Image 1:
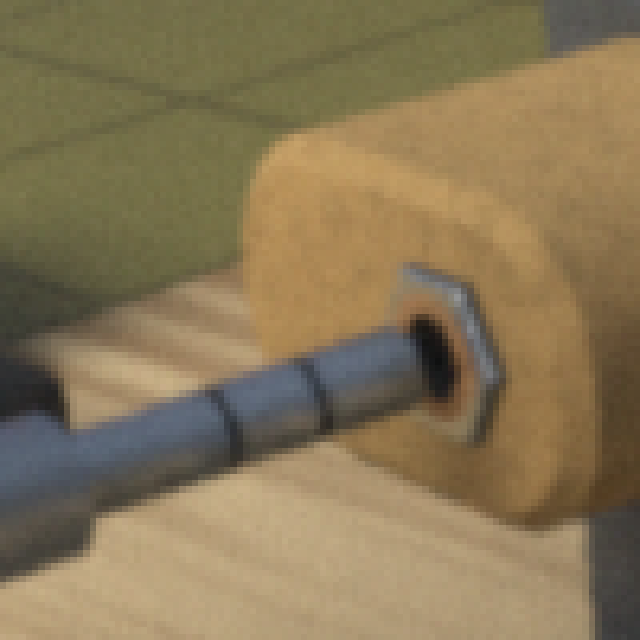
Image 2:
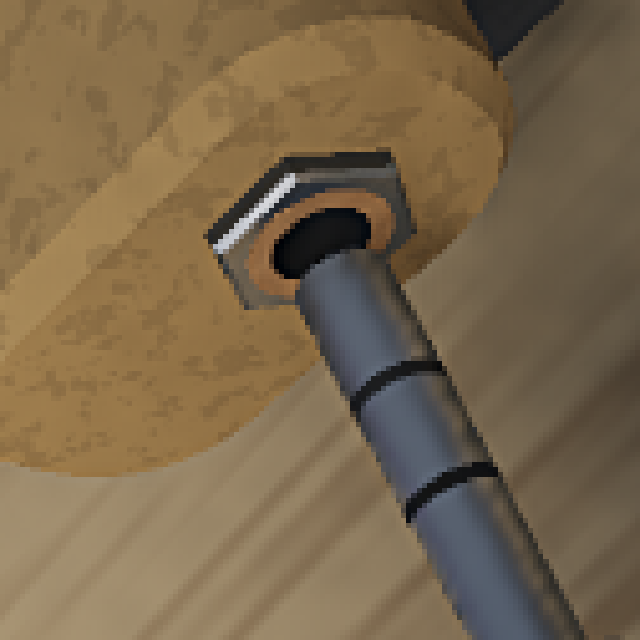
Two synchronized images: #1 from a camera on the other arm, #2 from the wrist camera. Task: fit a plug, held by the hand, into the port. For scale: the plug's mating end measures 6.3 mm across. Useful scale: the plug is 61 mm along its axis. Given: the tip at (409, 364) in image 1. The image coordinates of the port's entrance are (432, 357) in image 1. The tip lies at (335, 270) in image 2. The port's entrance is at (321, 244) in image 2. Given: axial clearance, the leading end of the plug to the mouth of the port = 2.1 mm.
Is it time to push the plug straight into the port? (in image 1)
Yes. It's lined up and straight, so slide it straight in.
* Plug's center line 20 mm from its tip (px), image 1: (176, 444)
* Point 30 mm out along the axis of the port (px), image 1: (82, 471)
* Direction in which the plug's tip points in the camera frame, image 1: [0.86, -0.25, 0.44]
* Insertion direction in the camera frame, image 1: [0.86, -0.24, 0.46]
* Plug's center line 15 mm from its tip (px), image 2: (440, 472)
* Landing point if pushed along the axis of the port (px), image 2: (321, 242)
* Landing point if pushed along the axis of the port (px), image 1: (433, 356)
